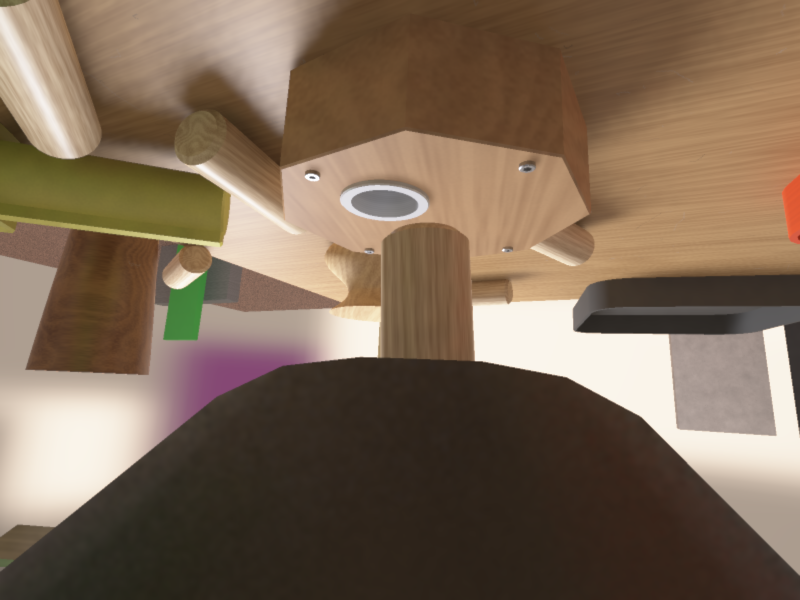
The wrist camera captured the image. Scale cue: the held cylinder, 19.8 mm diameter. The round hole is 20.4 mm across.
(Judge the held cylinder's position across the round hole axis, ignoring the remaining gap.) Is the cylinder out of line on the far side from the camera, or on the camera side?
On the camera side, 29.4 mm.

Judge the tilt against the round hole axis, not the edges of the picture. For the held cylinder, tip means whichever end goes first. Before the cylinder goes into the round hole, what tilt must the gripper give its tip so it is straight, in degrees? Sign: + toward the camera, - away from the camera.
+2°

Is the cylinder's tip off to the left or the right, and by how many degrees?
The left, 3°

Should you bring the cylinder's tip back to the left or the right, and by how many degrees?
The right, 3°

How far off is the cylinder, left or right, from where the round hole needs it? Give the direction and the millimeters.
10.7 mm right

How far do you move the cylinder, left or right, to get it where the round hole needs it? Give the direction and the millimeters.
10.7 mm left
